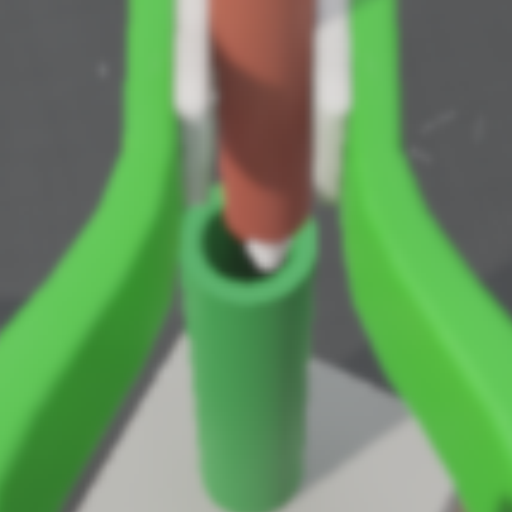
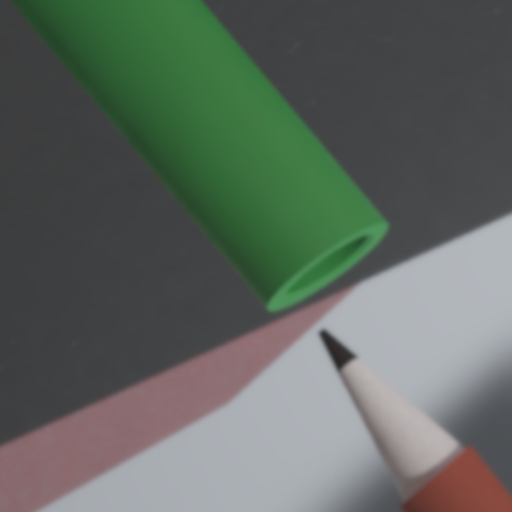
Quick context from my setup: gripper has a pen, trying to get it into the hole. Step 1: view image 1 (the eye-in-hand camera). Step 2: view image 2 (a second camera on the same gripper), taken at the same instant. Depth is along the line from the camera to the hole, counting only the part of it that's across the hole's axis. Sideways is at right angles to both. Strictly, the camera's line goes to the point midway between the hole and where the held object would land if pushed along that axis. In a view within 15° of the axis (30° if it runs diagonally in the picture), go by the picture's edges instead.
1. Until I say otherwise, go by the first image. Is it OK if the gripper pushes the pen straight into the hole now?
No. Tilt the pen's tail end 5 deg away from the camera, pivoting on its leading end. Move the pen 2.3 mm left and 6.3 mm away from the camera. Then slide it straight in.
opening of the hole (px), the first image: (247, 239)
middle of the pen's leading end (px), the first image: (270, 271)
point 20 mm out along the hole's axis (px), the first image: (246, 148)
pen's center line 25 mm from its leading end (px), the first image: (267, 175)
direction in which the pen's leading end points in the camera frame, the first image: [0.02, 0.44, 0.90]
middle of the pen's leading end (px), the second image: (321, 330)
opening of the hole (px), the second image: (330, 266)
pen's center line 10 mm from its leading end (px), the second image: (383, 409)
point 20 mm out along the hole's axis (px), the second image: (449, 408)
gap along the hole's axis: 5.6 mm
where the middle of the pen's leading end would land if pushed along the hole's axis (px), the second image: (284, 286)
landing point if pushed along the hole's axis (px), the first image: (270, 294)
